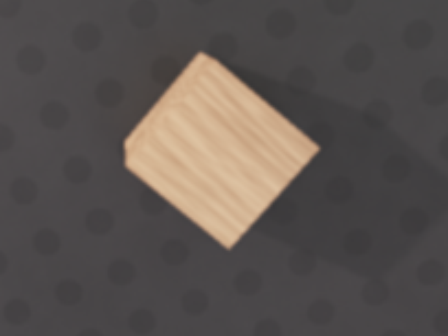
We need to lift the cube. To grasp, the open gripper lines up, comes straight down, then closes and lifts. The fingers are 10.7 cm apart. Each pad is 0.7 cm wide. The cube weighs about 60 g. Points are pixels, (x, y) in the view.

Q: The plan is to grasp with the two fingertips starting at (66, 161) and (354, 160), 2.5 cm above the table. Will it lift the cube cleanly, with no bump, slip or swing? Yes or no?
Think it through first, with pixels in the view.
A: Way in: clear.
The fingers overlap it by 2.2 cm from their tips.
Width at the pads: 6.1 cm
Once gripped, the pads press on it about 15° from head-on.
Weight: about 60 g
Center of mass: (213, 144), 0.6 cm horizontally from the middle of where it's gripped
The pads can hold that.
Answer: Yes
